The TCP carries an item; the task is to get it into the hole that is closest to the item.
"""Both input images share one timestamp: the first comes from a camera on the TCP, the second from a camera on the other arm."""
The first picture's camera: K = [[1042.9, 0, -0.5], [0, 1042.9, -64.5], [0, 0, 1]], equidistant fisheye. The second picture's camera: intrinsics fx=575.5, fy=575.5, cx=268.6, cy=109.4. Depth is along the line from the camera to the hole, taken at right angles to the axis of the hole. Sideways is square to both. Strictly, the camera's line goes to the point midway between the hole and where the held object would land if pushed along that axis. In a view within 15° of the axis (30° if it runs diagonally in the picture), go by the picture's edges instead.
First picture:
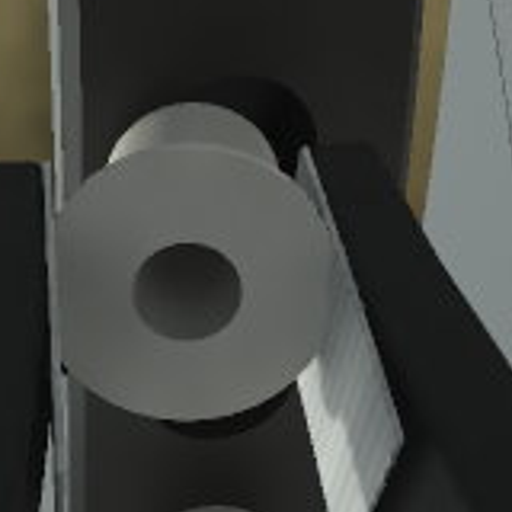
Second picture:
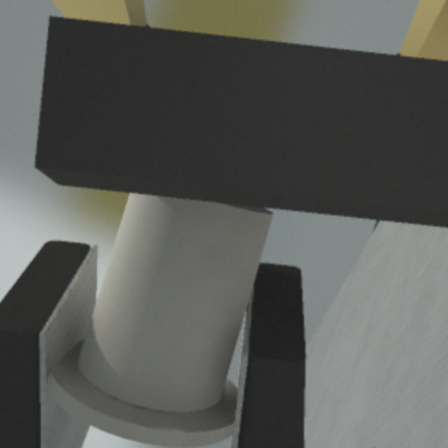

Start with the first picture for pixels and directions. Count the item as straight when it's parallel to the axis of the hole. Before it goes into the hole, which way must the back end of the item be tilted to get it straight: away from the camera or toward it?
The back end must be tilted 11° away from the camera.
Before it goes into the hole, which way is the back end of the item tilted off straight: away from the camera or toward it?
The back end is tilted 11° toward the camera.
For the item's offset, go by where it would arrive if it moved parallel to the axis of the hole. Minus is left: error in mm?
-6.7 mm
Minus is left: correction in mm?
6.7 mm
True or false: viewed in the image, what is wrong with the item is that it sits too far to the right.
False
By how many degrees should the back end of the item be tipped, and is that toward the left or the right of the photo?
6°, toward the right.
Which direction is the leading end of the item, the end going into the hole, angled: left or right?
right
